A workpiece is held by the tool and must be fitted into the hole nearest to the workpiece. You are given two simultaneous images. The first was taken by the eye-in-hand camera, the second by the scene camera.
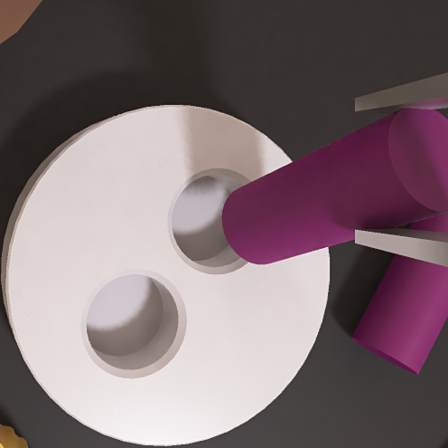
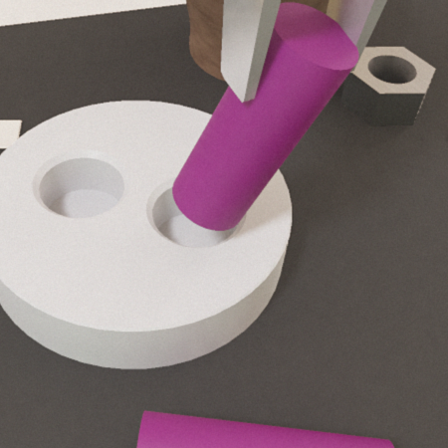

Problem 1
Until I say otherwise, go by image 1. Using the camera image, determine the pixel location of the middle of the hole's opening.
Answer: [218, 221]

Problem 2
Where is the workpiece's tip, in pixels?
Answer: [256, 224]

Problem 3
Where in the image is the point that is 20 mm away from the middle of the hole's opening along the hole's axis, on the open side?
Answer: [245, 226]

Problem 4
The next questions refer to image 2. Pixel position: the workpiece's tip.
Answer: [208, 199]

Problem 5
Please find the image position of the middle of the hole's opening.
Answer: [196, 209]

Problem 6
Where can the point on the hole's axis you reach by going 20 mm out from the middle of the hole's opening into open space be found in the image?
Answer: [199, 164]

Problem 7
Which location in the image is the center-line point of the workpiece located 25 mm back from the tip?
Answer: [244, 144]

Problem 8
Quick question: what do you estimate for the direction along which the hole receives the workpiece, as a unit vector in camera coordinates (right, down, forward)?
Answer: [-0.03, 0.65, 0.76]

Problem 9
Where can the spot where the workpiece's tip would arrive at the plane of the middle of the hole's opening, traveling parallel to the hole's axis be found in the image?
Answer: [205, 224]

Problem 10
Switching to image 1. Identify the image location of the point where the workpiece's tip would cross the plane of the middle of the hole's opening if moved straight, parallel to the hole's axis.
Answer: [240, 221]

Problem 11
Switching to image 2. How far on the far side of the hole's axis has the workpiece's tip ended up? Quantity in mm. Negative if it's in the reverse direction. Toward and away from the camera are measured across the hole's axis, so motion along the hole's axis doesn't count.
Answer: -6

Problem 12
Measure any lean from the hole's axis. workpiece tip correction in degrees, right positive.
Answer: 20

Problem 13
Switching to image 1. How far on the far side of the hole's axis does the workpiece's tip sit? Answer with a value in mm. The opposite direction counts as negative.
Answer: +7

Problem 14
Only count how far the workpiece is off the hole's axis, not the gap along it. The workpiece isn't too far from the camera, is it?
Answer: Yes, it is.

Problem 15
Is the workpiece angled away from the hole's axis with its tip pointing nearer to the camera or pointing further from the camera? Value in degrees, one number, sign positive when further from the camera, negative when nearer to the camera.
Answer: -8

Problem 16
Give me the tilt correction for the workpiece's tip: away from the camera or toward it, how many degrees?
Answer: Away from the camera, 8°
